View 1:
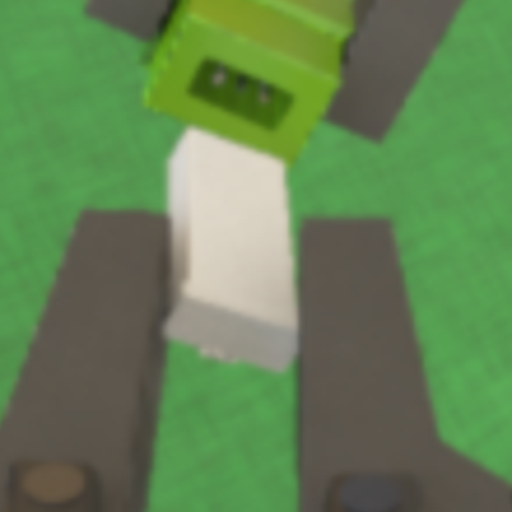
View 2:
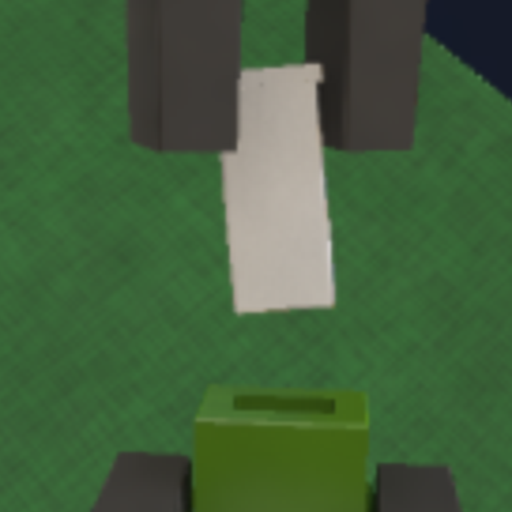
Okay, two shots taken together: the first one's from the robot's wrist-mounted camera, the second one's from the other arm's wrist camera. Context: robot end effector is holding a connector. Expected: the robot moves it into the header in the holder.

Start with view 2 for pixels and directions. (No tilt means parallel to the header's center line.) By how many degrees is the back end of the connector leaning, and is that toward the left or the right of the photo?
7°, toward the left.

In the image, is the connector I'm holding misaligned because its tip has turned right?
Yes

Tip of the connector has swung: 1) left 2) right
2

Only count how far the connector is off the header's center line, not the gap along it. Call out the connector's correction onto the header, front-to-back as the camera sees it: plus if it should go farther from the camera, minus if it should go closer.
-3.3 mm

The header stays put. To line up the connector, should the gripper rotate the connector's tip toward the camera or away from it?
Rotate the tip 6° away from the camera.

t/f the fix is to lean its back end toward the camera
true

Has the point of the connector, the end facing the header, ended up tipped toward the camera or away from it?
Toward the camera
